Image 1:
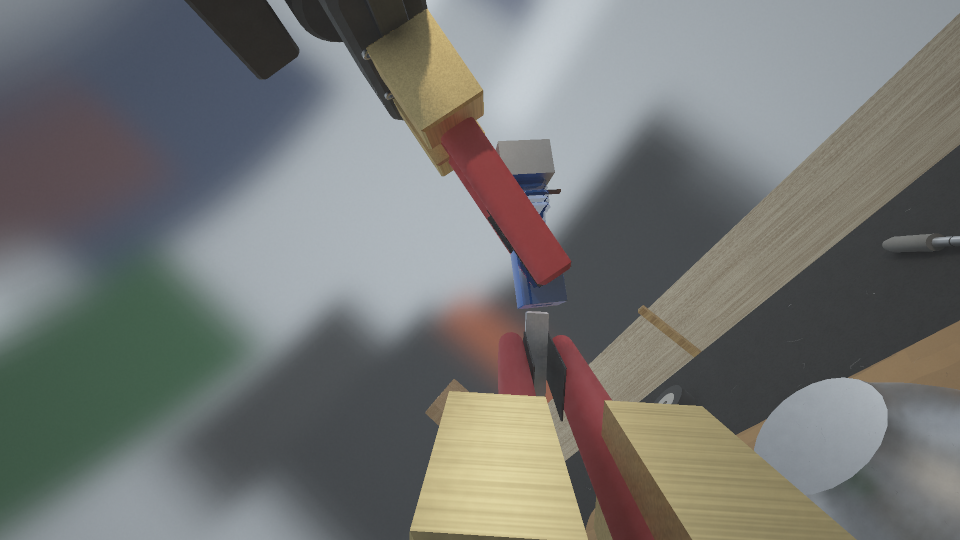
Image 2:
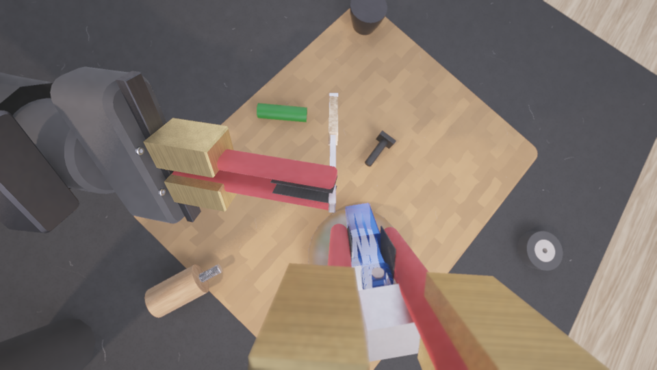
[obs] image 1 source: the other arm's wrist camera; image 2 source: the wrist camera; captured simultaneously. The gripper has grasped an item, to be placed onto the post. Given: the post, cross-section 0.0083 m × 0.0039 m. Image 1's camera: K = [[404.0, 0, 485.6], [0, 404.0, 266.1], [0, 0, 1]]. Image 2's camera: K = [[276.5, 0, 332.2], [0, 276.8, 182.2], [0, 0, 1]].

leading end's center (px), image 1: [541, 305]
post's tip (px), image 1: [537, 311]
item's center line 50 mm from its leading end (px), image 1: [525, 192]
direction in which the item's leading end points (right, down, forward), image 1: [0.11, 0.97, -0.21]
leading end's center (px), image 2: [358, 216]
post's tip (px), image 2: [332, 208]
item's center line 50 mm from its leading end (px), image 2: [380, 293]
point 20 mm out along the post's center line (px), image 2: [331, 237]
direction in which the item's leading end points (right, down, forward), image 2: [-0.11, -0.55, 0.83]
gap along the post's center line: 2.6 mm
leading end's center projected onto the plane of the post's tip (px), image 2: [357, 213]
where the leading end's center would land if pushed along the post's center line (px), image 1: [541, 311]

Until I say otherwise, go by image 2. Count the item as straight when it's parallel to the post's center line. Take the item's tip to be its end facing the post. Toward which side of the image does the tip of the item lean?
Left

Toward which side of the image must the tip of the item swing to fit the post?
Right

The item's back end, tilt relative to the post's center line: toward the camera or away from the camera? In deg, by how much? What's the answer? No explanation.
toward, 9 degrees

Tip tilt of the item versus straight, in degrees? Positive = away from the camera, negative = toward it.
+9°

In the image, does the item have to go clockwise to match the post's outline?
Yes.

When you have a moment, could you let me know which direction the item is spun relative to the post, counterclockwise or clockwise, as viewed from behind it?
Counterclockwise

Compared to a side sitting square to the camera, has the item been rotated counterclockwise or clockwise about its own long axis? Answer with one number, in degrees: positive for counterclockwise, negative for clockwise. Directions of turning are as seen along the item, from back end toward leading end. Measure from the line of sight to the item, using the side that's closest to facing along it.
-9

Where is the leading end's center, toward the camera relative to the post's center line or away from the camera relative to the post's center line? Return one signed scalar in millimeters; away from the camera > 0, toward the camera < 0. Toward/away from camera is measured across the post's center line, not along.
4.9

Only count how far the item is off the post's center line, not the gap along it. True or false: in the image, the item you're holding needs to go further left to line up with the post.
True

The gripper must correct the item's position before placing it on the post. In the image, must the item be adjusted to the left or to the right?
To the left

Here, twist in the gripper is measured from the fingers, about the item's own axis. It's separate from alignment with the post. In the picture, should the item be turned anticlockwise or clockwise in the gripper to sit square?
clockwise

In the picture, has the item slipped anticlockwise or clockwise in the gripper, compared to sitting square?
anticlockwise

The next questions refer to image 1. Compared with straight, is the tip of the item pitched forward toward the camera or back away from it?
The tip is pitched forward toward the camera.

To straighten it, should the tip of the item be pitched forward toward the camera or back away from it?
The tip should be pitched back away from the camera.

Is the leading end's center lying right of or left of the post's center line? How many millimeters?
right, 1.8 mm

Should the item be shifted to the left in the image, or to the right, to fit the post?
It should be shifted to the left.
